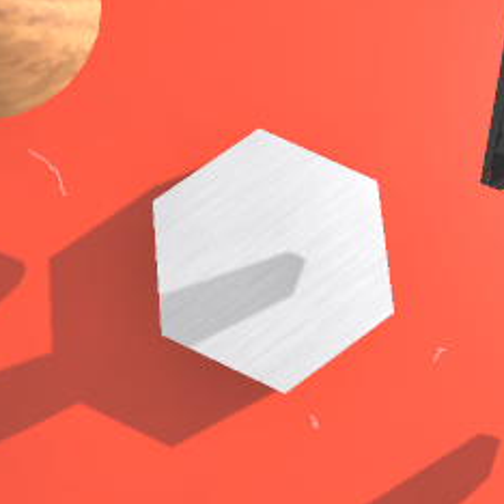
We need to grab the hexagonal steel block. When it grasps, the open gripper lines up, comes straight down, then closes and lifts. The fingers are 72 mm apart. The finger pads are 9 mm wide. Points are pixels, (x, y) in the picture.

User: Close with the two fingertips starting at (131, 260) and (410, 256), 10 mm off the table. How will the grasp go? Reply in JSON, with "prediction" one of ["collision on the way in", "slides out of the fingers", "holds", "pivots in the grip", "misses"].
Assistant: {"prediction": "holds"}
